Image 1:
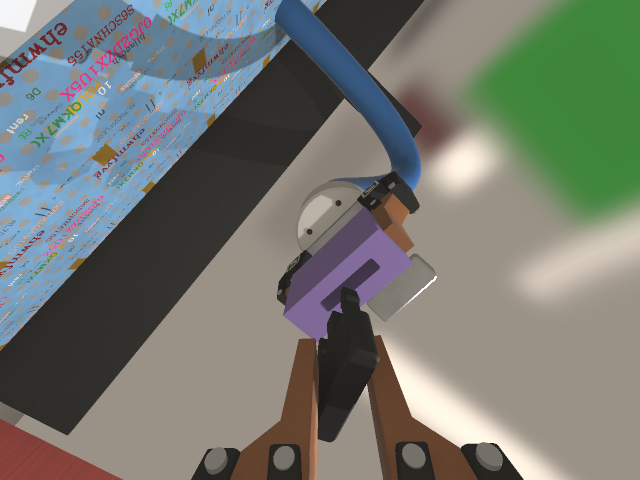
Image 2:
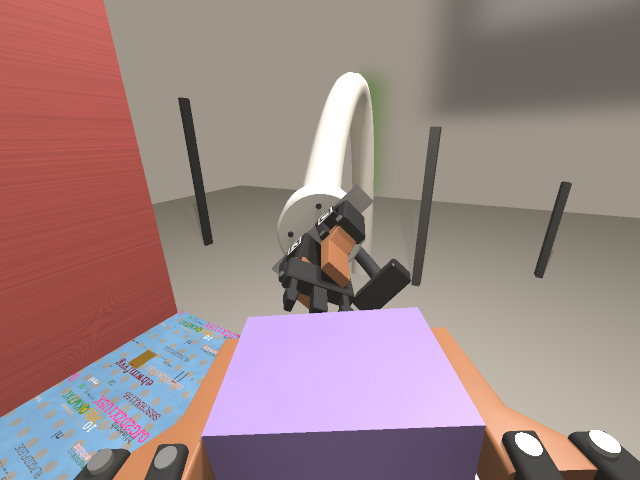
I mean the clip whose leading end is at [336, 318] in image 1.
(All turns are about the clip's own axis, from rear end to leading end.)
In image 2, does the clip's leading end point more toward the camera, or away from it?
Toward
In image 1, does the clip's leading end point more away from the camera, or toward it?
Away
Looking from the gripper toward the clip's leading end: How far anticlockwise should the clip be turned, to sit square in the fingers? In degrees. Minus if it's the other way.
24
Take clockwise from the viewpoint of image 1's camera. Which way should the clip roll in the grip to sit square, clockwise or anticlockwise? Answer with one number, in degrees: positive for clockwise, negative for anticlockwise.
-24
